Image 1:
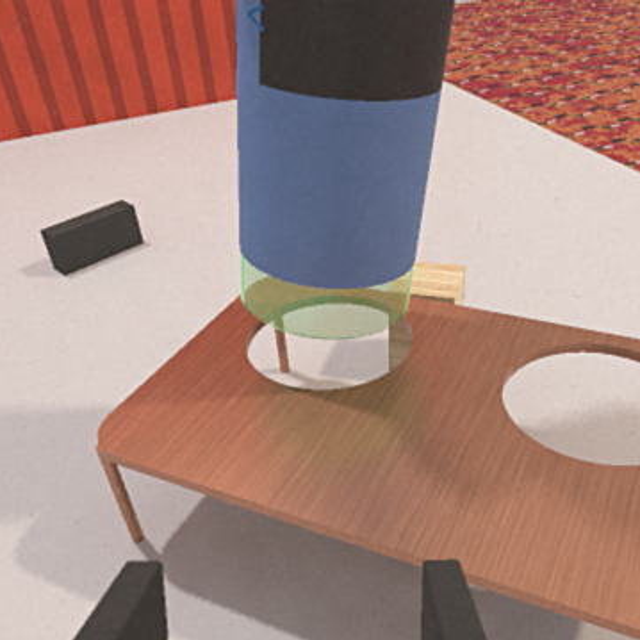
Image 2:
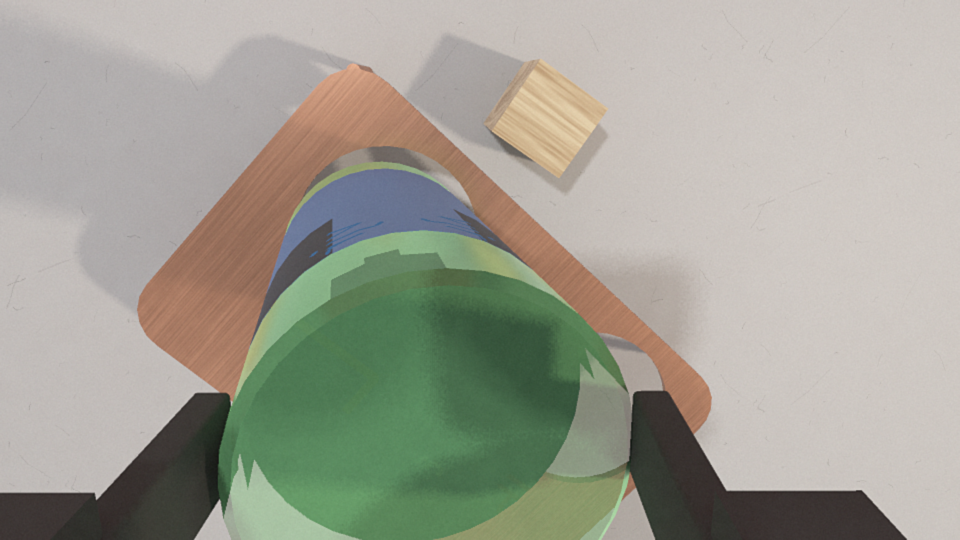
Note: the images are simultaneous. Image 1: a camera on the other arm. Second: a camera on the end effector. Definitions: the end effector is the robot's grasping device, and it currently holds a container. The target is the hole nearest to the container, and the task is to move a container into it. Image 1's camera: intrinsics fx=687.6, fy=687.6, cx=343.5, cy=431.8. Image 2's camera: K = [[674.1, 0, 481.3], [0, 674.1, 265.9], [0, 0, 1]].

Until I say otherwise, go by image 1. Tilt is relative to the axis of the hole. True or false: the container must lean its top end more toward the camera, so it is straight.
True
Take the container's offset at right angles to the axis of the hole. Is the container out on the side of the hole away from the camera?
No
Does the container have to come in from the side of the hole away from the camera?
No
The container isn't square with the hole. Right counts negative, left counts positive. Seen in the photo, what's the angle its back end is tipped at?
-8°
